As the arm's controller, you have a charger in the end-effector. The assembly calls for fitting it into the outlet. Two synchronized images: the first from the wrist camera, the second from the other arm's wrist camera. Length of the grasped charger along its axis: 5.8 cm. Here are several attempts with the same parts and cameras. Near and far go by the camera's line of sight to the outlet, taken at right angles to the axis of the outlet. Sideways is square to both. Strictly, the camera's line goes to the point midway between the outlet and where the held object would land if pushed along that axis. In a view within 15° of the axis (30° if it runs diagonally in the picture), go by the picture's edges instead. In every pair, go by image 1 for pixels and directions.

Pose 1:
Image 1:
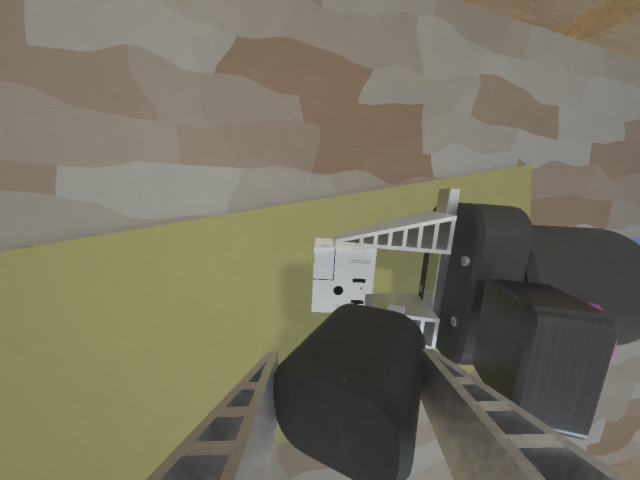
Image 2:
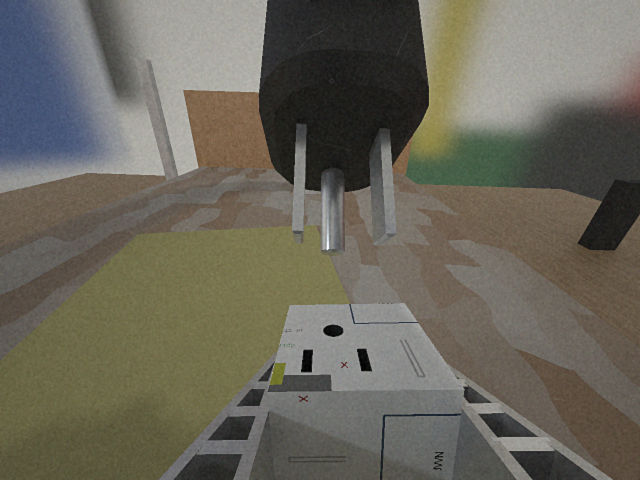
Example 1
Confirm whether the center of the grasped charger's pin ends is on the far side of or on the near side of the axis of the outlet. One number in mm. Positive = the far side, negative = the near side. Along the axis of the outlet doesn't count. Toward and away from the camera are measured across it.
+5

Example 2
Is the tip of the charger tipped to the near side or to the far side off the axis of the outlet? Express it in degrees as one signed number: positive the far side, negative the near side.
+14

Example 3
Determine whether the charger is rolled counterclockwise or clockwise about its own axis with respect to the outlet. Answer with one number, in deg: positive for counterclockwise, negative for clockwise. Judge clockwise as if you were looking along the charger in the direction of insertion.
+4

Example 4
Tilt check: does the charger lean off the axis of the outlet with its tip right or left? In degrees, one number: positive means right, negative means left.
+24

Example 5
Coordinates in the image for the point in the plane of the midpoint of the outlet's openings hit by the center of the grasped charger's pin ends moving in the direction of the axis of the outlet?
(371, 291)

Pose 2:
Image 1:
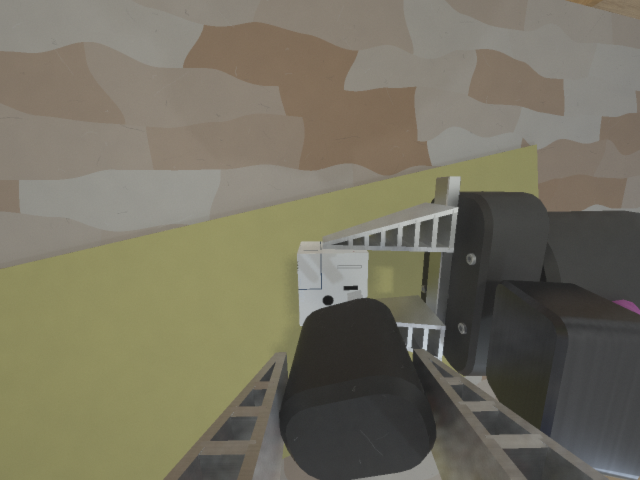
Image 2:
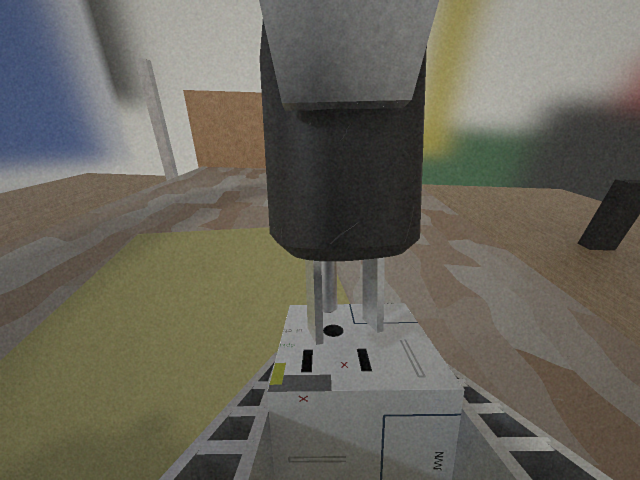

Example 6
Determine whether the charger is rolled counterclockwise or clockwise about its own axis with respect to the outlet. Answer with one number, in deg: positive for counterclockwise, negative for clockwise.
+17

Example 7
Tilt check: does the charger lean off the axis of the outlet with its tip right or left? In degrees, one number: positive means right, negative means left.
+5

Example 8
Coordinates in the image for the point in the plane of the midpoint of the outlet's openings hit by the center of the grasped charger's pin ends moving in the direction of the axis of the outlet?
(345, 299)
